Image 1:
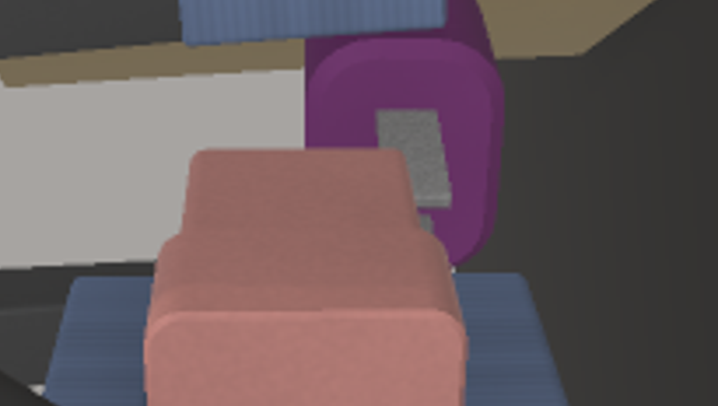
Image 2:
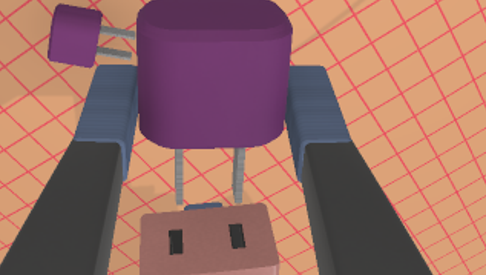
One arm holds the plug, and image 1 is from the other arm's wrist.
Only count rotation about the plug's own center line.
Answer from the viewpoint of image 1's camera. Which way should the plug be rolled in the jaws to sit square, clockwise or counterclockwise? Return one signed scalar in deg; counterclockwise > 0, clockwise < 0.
4
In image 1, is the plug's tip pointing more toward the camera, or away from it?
Toward
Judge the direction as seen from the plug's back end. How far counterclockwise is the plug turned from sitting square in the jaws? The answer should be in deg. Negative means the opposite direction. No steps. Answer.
4
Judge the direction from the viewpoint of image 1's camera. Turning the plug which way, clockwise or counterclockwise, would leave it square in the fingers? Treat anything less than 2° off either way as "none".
Counterclockwise
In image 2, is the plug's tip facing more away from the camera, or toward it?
Away
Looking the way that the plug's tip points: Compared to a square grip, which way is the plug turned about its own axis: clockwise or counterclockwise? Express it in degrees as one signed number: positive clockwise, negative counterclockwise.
-4
